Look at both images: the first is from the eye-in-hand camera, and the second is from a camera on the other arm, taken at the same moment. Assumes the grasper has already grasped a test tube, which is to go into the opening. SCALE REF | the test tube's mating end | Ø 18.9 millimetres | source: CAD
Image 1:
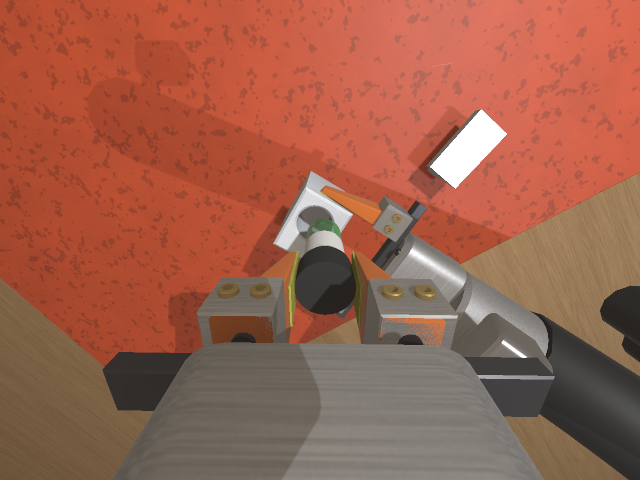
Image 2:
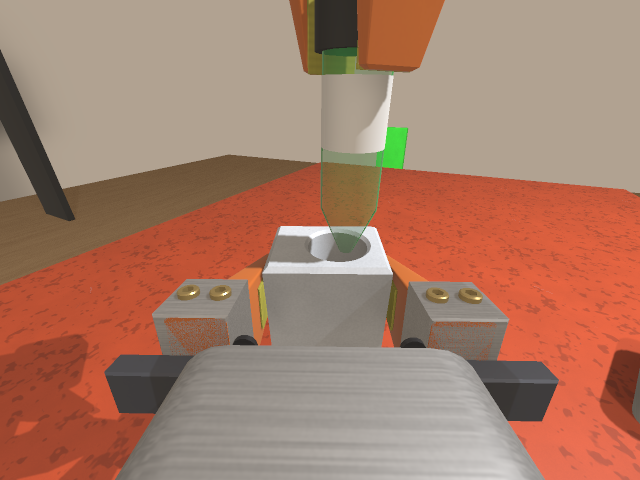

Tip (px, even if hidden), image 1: (323, 225)
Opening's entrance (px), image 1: (314, 225)
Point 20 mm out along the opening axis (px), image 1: (313, 236)
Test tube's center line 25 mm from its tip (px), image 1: (323, 240)
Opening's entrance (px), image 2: (337, 243)
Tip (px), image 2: (345, 249)
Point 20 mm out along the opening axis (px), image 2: (339, 193)
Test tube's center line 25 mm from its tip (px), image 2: (349, 183)
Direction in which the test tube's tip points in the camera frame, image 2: [-0.01, 0.87, 0.49]
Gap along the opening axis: 0.2 mm
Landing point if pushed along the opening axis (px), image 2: (345, 250)
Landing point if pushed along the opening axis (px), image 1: (323, 225)

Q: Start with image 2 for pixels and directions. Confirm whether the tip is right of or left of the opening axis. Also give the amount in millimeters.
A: 3.1 mm right

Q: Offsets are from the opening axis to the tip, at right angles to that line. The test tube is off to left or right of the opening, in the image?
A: Right

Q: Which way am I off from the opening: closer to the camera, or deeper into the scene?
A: Closer to the camera.

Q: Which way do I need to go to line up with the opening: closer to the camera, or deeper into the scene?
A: Deeper into the scene.

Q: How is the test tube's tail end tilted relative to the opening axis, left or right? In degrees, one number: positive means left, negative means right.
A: -0.7

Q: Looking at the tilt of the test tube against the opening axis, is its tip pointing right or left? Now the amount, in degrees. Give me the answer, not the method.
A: 0.7° left
